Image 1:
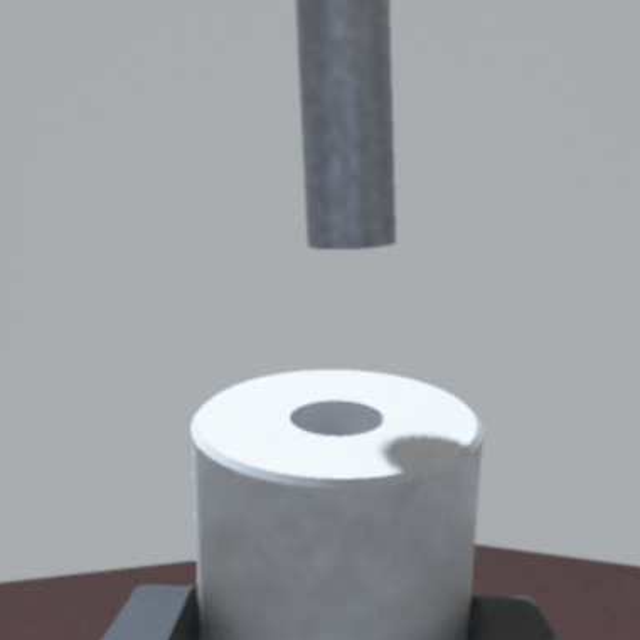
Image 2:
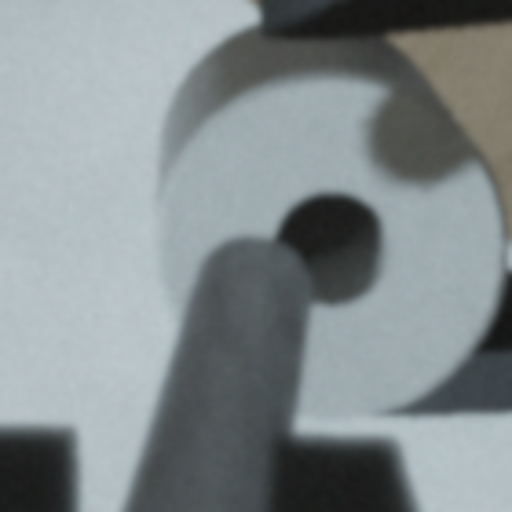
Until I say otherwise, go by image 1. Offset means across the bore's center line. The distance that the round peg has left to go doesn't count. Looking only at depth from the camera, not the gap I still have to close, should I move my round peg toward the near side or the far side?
Toward the near side.

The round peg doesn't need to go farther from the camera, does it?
No, it doesn't.

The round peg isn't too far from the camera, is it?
Yes, it is.

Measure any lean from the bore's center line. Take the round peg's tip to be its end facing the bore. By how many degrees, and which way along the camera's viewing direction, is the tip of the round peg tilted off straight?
6° toward the camera

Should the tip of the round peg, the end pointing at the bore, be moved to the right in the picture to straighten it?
No

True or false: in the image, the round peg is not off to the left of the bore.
True

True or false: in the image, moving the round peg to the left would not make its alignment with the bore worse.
True

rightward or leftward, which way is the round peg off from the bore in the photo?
rightward
